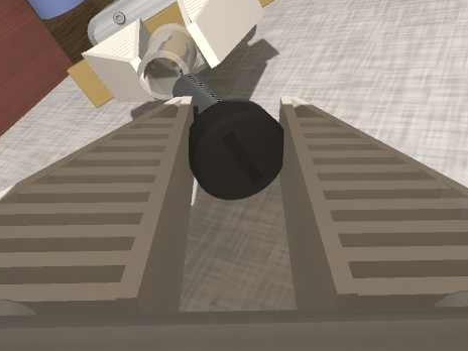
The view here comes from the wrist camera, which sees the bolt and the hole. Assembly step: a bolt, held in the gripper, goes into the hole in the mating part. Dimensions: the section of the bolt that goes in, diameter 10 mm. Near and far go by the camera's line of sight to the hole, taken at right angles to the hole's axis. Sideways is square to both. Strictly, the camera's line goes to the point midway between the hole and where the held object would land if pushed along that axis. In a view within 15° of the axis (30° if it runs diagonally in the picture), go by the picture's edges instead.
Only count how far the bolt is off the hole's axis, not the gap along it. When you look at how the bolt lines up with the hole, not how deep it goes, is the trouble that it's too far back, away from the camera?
No

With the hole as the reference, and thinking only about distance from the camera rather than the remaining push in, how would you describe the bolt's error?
Closer to the camera than the target

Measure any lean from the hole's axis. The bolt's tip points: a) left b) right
a

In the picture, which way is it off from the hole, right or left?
right

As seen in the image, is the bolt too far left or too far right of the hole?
Too far right

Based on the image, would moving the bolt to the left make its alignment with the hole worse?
No

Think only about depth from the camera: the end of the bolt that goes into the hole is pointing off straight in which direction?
Away from the camera

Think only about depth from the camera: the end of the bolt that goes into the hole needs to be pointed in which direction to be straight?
Toward the camera

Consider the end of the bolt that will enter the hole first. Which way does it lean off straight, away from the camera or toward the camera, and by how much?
Away from the camera, 9°
